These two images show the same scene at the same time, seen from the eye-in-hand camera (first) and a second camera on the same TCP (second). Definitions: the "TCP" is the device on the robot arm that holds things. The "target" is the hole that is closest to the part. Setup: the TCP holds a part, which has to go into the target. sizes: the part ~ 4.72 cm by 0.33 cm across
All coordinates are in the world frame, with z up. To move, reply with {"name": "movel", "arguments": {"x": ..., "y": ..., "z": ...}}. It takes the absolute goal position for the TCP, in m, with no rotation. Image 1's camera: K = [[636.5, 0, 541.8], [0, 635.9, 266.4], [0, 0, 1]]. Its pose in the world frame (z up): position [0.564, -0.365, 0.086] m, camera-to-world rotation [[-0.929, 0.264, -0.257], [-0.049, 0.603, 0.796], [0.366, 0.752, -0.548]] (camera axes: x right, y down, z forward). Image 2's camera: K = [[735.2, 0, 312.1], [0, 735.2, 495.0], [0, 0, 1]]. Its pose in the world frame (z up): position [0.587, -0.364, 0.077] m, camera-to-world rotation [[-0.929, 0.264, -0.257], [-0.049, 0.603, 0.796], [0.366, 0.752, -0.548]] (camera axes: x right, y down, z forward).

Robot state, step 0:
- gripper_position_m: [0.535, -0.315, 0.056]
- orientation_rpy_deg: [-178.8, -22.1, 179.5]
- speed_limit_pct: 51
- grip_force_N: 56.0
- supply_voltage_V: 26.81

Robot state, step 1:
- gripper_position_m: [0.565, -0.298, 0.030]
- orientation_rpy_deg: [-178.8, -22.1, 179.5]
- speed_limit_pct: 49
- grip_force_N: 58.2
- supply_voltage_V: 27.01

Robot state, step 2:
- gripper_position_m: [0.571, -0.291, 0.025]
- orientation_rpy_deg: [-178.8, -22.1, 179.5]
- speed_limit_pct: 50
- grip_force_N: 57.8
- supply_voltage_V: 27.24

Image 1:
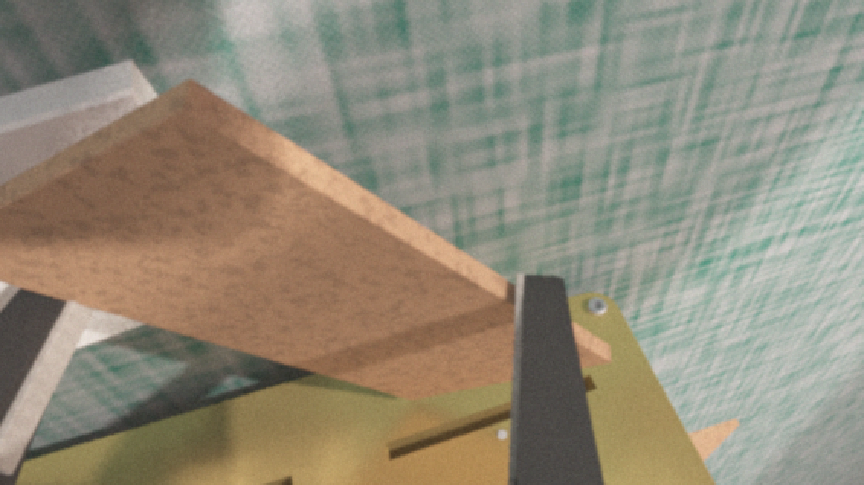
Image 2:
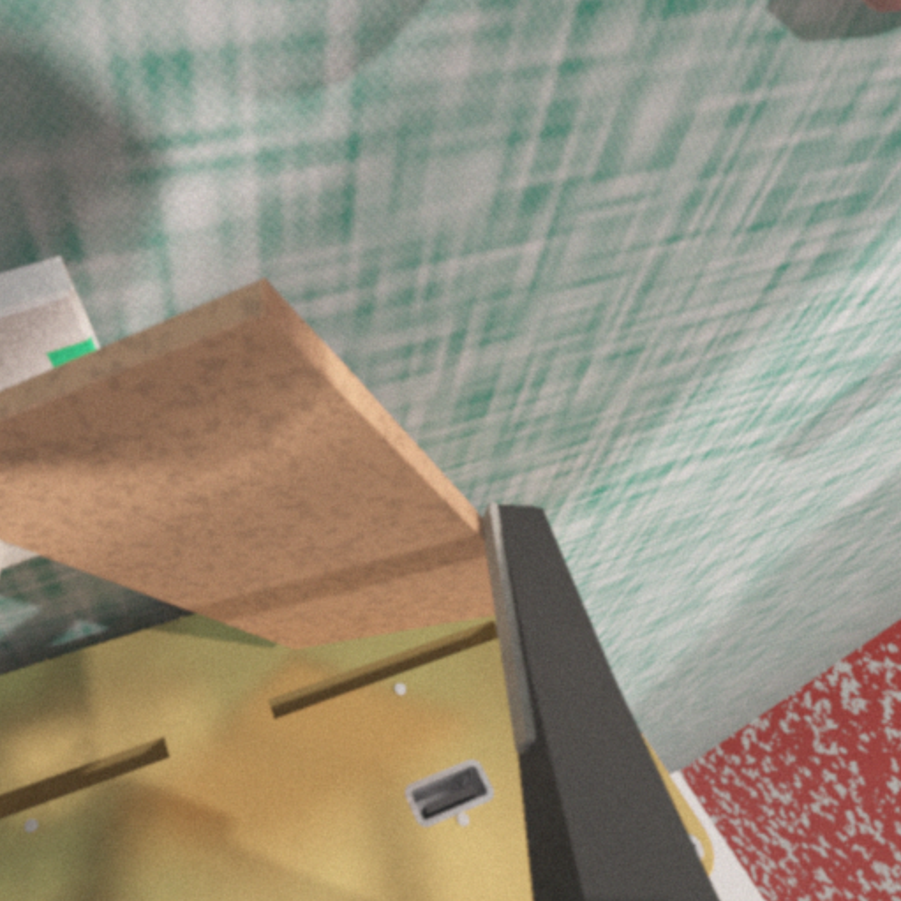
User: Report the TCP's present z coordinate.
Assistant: 0.025 m
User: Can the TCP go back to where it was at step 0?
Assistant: {"name": "movel", "arguments": {"x": 0.535, "y": -0.315, "z": 0.056}}
